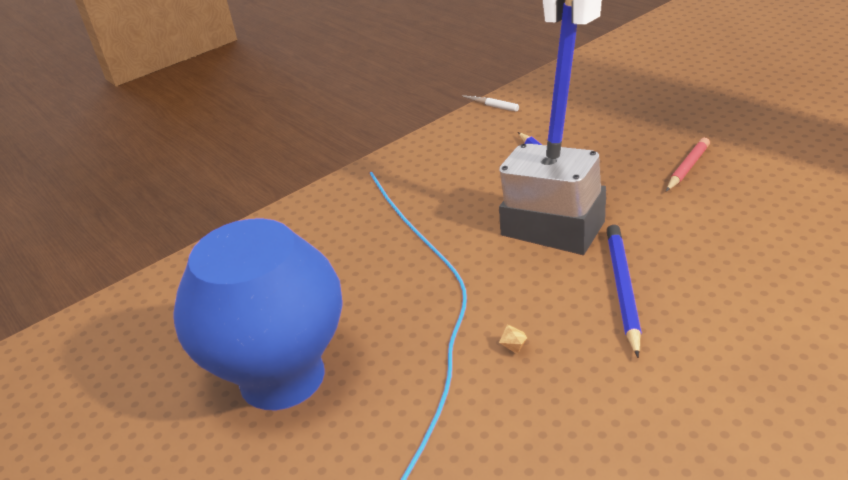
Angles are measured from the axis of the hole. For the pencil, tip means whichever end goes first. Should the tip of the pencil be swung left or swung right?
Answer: It should be swung right.

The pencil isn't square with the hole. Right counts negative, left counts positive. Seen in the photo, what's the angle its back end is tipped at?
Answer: -11°

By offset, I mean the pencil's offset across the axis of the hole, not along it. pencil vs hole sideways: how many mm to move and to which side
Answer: 3.3 mm, left
